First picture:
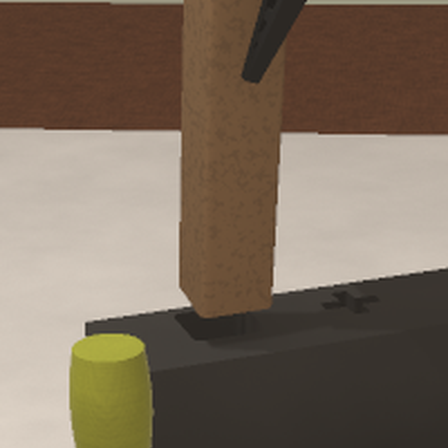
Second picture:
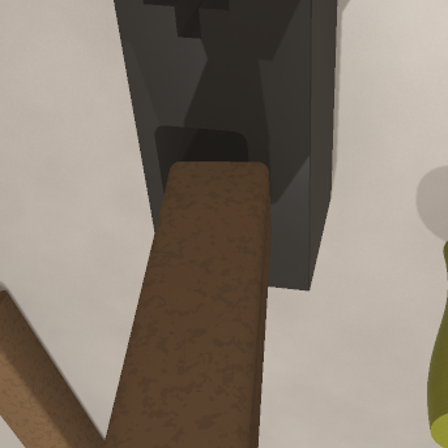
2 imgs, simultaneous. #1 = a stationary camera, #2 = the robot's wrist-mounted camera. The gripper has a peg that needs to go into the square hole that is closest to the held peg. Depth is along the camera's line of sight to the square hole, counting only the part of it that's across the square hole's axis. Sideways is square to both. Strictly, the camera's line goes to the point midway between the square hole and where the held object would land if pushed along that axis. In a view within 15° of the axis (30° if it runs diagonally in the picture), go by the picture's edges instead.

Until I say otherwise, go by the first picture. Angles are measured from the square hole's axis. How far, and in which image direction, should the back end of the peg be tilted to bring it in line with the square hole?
3° to the left
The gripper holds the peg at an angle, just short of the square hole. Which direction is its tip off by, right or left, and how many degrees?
Left, 3 degrees
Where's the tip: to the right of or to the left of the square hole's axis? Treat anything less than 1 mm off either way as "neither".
Right
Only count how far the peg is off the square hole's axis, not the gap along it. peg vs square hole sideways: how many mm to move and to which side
2.0 mm, left
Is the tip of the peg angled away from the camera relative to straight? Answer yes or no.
yes
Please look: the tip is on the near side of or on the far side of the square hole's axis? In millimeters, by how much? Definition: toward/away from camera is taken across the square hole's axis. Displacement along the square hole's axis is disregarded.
Near side, 8.3 mm
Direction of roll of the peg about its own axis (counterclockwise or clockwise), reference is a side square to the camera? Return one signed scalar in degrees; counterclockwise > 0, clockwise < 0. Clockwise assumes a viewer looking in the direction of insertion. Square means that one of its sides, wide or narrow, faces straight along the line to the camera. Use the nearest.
21
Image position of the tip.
(224, 294)
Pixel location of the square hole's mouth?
(219, 322)
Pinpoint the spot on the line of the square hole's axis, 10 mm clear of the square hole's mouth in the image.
(218, 295)
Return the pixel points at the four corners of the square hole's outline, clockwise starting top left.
(171, 314), (241, 303), (268, 330), (195, 341)
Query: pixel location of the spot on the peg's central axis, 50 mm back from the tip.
(229, 156)
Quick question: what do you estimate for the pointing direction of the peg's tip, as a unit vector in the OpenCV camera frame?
[-0.02, 0.81, 0.58]
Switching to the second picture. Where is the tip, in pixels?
(222, 202)
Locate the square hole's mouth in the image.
(204, 169)
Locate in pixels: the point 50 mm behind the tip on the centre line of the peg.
(203, 336)
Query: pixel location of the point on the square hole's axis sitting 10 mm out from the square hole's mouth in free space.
(194, 189)
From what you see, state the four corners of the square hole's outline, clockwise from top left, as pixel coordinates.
(152, 124), (246, 132), (251, 211), (165, 202)
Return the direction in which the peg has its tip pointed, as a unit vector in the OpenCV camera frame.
[0.00, -0.70, 0.71]
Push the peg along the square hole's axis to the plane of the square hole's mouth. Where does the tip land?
(233, 174)
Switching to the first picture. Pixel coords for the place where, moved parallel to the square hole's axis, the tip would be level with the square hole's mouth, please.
(225, 331)
